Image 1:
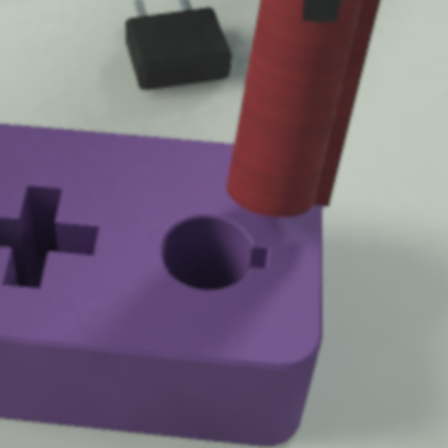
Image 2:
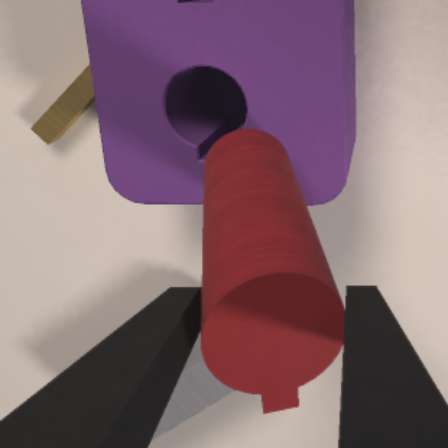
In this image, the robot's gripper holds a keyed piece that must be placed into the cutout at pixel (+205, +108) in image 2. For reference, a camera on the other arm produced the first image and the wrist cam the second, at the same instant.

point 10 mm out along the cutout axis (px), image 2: (194, 115)
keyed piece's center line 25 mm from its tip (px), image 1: (286, 116)
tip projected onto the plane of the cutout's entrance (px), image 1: (266, 216)
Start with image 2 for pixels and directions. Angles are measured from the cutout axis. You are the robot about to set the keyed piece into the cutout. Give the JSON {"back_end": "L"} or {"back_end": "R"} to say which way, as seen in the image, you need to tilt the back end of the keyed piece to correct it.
{"back_end": "L"}
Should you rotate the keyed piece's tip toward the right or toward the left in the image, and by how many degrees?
Toward the right, 17.8°
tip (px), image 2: (247, 169)
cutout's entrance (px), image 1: (207, 251)
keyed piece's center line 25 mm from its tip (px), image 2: (254, 206)
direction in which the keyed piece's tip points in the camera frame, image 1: [-0.11, 0.83, 0.54]
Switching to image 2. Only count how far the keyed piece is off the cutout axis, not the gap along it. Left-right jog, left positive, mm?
15.4 mm
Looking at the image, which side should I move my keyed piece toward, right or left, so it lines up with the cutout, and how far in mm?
Left, 15.4 mm
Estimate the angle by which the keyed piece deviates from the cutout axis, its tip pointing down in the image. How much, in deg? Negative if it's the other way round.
-3.8
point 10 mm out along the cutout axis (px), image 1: (209, 230)
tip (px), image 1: (270, 192)
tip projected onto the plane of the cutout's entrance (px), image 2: (256, 157)
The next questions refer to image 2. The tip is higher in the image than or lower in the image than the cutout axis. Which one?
lower
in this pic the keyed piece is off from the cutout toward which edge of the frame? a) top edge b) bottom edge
b
